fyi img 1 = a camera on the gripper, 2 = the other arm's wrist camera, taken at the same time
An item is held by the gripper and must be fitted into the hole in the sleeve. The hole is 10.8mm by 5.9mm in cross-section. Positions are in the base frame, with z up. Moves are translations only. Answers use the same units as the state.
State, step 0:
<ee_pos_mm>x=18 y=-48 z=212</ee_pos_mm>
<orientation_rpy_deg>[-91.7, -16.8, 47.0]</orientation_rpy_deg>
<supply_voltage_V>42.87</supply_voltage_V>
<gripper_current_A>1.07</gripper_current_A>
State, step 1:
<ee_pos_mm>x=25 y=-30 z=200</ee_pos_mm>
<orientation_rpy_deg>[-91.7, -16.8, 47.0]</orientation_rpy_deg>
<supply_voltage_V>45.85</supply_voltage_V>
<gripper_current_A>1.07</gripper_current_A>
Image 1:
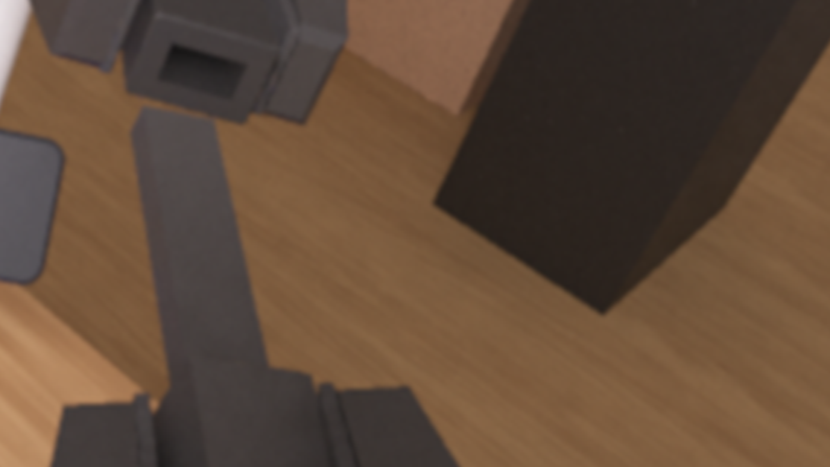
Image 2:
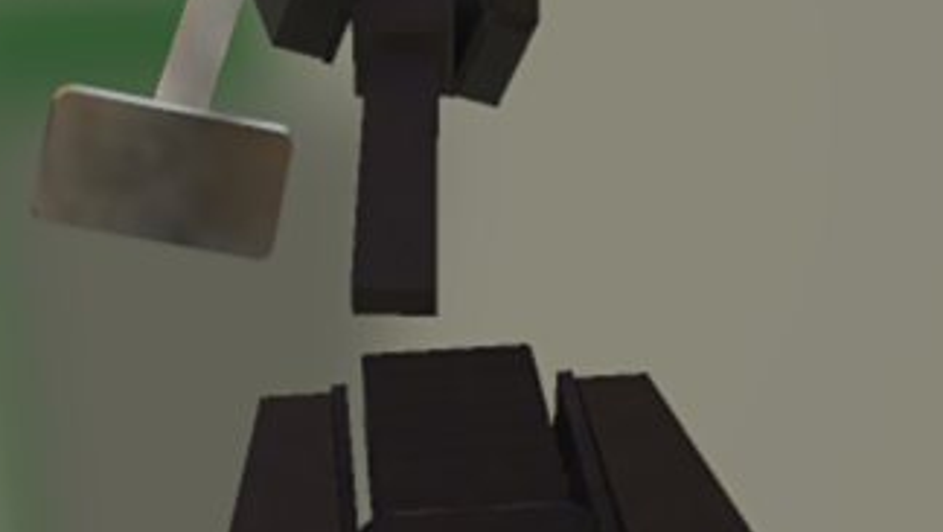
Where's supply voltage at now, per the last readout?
45.85 V
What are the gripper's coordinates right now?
x=25 y=-30 z=200
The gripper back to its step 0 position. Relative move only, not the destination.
x=-7 y=-18 z=12
